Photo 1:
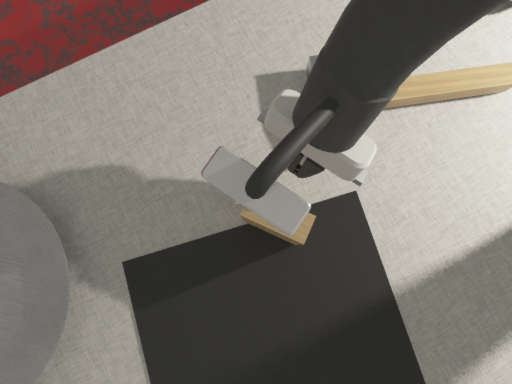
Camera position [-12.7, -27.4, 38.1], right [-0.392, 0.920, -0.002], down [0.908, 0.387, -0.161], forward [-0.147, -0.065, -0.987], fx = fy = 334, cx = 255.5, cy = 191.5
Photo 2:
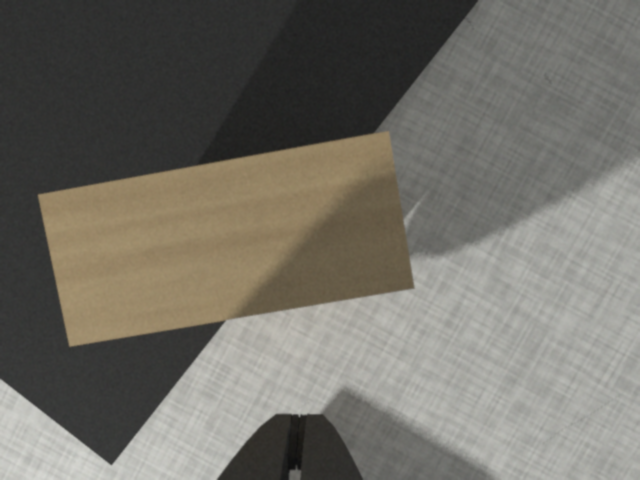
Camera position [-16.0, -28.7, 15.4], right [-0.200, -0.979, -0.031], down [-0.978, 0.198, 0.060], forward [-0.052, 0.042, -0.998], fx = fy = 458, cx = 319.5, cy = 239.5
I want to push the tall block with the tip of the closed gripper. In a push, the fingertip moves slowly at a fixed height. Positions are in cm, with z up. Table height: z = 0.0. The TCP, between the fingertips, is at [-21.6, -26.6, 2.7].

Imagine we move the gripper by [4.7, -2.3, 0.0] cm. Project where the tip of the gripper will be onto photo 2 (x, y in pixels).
[345, 241]

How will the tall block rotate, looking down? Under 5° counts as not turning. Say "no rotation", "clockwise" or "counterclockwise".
counterclockwise
